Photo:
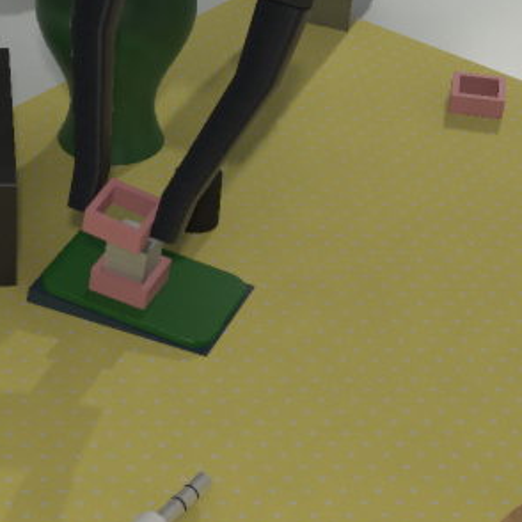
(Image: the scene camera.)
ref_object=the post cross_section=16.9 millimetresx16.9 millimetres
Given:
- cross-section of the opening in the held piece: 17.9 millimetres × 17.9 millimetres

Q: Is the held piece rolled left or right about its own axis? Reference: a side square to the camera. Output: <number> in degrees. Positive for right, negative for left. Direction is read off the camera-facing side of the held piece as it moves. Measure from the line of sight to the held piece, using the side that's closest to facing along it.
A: -18

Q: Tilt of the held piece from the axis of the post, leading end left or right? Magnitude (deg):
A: 3 degrees left

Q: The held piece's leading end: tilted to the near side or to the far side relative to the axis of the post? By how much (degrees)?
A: 6 degrees to the far side

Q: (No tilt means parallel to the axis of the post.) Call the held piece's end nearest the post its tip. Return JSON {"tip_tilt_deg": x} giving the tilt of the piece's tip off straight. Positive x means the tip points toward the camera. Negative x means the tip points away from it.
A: {"tip_tilt_deg": -6}

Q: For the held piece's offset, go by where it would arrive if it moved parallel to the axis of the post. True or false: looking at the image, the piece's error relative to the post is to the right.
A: False

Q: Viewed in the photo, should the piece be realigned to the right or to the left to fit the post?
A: Right
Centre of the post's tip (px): (135, 236)
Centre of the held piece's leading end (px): (122, 224)
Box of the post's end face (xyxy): [106, 218, 164, 254]
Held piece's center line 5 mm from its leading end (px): (124, 215)
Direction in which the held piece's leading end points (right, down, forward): [-0.11, 0.71, 0.69]
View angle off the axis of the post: 54 degrees
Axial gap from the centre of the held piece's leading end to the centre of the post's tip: 4.3 mm
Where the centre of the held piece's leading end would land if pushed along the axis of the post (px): (121, 233)
